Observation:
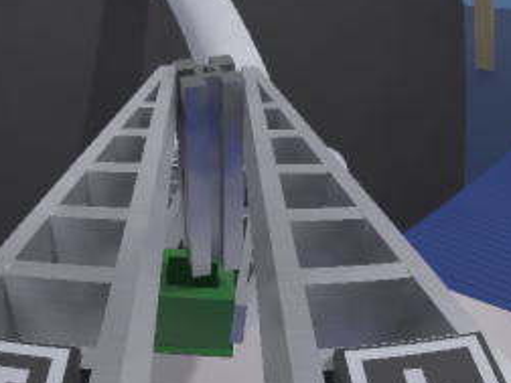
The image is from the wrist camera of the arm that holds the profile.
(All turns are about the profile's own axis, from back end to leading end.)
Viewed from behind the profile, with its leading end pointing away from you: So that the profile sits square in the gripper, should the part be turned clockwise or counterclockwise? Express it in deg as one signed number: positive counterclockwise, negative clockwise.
-13
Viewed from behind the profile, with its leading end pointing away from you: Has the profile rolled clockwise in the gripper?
no
